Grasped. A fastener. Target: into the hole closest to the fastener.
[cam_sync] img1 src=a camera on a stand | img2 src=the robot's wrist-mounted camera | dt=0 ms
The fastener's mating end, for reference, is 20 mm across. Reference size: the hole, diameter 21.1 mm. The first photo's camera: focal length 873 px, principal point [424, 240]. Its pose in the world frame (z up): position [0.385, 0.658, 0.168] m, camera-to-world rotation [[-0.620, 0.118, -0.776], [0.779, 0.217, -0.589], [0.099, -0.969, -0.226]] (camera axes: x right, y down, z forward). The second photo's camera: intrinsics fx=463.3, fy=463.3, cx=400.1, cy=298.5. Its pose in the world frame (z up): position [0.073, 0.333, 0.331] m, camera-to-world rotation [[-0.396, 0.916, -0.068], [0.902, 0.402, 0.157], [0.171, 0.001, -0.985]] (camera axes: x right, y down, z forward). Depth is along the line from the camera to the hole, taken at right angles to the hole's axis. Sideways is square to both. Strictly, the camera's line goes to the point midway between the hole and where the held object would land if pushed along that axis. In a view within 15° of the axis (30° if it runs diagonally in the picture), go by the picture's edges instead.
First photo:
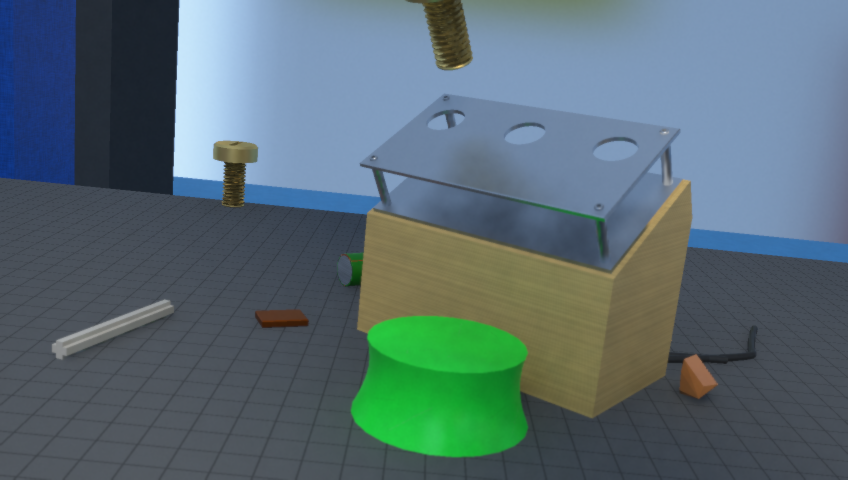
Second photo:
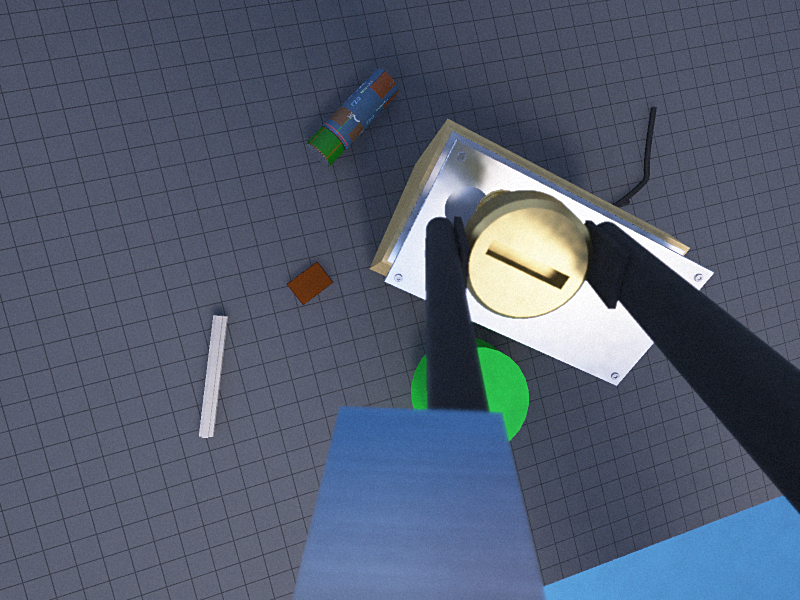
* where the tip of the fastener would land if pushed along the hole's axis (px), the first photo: [465, 111]
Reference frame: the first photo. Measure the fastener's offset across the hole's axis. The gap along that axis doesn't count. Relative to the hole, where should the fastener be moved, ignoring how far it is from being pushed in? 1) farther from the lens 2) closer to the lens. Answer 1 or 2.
2
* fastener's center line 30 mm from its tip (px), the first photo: [443, 7]
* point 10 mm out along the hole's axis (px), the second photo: [469, 215]
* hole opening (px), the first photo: [445, 119]
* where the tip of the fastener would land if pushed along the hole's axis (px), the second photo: [490, 195]
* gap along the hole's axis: 29.3 mm
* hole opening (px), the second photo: [467, 209]
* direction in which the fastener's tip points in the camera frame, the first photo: [0.21, 0.79, 0.57]
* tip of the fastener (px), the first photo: [454, 62]
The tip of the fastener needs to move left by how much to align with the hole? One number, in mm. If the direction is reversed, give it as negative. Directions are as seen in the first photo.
+11.2
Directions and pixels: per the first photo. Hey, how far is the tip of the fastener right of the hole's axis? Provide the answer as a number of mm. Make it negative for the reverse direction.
+11.2
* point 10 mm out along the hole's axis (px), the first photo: [441, 103]
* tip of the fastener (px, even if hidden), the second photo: [499, 213]
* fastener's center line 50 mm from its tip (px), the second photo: [524, 259]
